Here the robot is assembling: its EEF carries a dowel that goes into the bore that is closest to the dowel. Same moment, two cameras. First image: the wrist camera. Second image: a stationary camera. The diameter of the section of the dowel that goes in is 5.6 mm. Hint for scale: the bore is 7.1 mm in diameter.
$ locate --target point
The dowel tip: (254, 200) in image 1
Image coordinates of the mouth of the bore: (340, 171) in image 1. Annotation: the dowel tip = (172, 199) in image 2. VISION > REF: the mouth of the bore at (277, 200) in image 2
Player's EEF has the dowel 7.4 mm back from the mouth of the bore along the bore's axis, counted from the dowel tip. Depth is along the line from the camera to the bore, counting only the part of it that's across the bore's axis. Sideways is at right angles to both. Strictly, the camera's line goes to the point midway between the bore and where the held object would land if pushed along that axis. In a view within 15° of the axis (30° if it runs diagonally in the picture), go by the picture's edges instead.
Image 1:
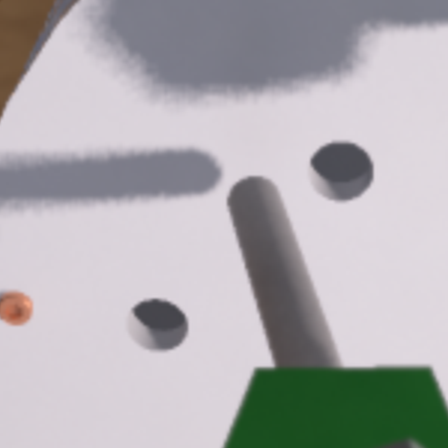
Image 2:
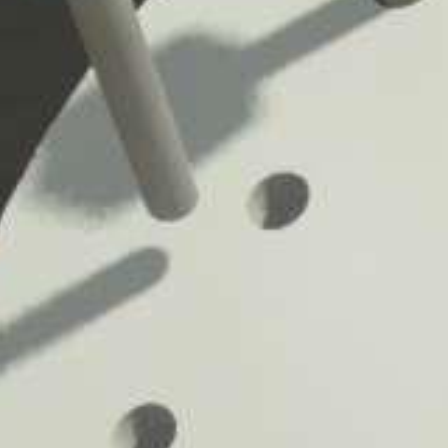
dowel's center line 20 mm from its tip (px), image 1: (286, 297)
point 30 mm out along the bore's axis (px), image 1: (342, 317)
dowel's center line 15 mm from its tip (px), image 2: (138, 105)
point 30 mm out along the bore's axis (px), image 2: (161, 30)
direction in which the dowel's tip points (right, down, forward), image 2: [0.21, 0.55, 0.80]
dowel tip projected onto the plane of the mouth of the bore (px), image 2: (200, 237)
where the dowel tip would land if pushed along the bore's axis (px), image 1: (257, 169)

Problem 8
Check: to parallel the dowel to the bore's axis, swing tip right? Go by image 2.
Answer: yes

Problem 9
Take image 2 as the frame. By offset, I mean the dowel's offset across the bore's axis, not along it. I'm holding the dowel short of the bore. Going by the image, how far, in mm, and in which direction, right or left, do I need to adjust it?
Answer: 8.7 mm, right
